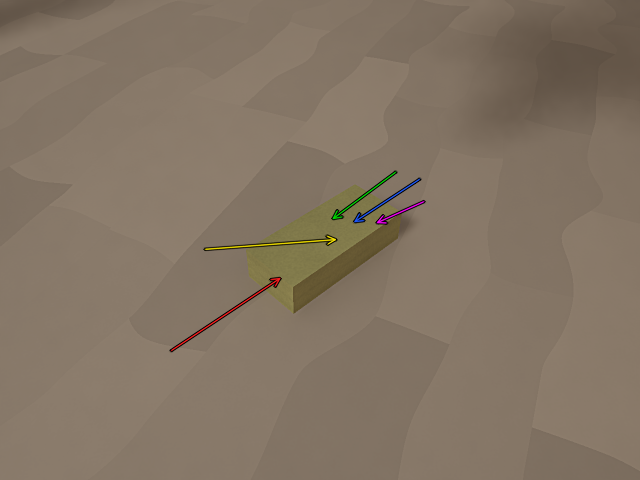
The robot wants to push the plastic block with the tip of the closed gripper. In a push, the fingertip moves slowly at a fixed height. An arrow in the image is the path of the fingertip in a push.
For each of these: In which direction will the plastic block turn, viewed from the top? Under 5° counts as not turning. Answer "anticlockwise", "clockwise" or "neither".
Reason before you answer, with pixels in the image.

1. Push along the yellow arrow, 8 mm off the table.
Center of mass: [326, 243]
Path: [205, 249] to [335, 239]
Looking along the push, its line passes 1 mm right of the center of mass.
The fingertip meets that side 53° from head-on, so it slides along it, and the force ends up right of the center of mass.
That turns it counterclockwise.
Answer: anticlockwise
